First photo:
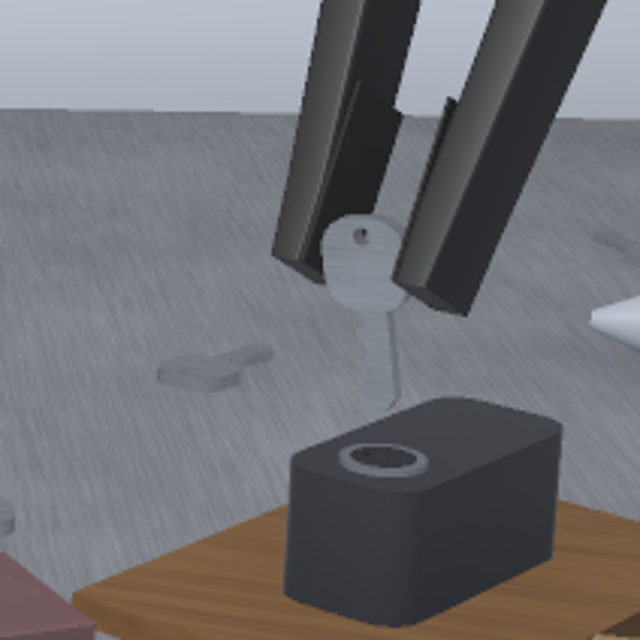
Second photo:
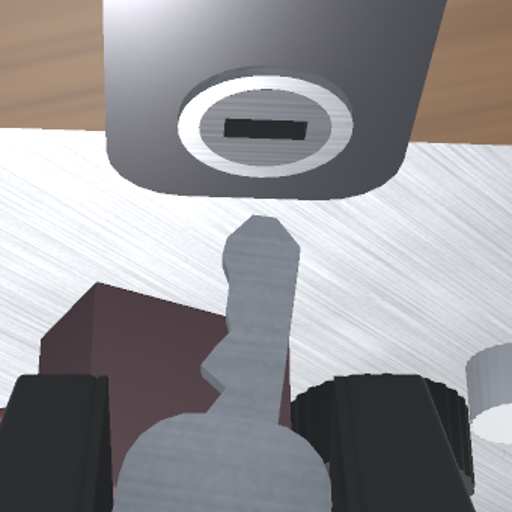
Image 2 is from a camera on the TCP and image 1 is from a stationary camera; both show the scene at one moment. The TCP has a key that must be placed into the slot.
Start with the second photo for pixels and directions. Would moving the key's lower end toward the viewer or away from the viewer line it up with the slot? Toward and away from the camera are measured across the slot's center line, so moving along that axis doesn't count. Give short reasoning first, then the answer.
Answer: The second photo: tip at (264, 222), slot at (265, 128)
The first photo: tip at (382, 409), slot at (383, 457)
Let g be the gap along the axis, d the offset away from the second photo's camera, and s the offset to the right in the second photo
s ≈ -0.2 mm
In the second photo it looks 9.6 mm out along the axis: 0.81 g + 0.58 d = 9.6
In the first photo it looks 9.9 mm out along the axis: 0.95 g - 0.28 d - 0.14 s = 9.9
Solving: g = 10.8 mm, d = 1.4 mm
=> toward
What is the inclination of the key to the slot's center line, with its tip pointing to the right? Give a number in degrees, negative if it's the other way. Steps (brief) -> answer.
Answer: Tip at (264, 222)
20 mm back along its center line: (238, 404)
If it were straight, that would be at (266, 400)
The difference has a component of 28.3 px to the left
At about 10.45 px/mm, that's 28.3 / 10.45 = 2.7 mm
Its rear end leans asin(2.7 / 20) = 8° that way, so its tip points to the right
=> +8
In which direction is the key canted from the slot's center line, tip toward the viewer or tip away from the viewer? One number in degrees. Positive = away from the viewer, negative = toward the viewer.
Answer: -4
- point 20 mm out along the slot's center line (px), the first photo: (389, 366)
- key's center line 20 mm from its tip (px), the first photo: (374, 317)
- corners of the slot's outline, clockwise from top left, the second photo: (225, 118), (308, 120), (304, 139), (223, 136)
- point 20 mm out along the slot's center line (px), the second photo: (267, 294)
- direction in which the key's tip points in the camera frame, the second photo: [0.14, -0.86, 0.49]
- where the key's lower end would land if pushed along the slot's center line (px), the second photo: (263, 136)
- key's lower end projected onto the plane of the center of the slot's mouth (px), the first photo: (379, 458)
